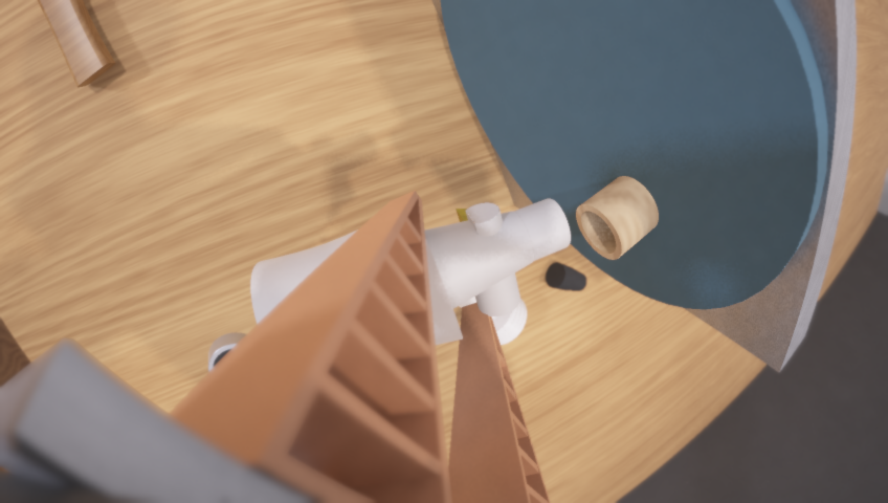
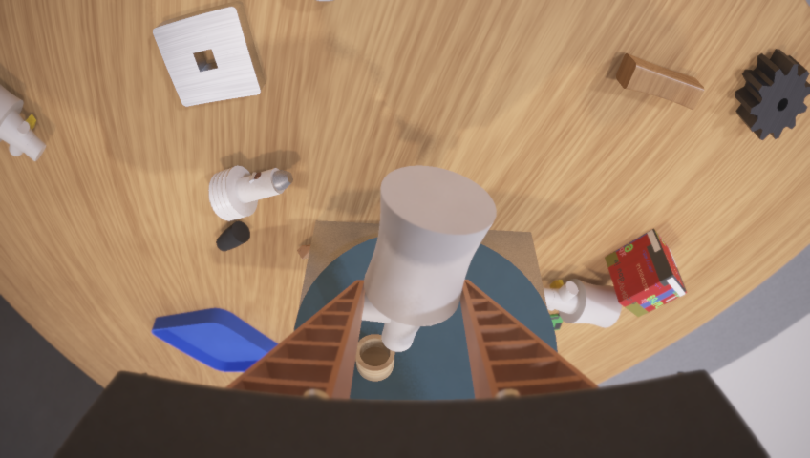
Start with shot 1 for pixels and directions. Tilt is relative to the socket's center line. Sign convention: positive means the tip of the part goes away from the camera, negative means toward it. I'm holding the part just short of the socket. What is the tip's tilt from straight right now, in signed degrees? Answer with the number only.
-4
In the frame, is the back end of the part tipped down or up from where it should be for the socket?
up
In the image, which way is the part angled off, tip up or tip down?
Tip down
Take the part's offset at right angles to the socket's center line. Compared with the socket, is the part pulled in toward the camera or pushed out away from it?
Pulled in
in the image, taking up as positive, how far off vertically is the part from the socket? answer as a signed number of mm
+8.2 mm
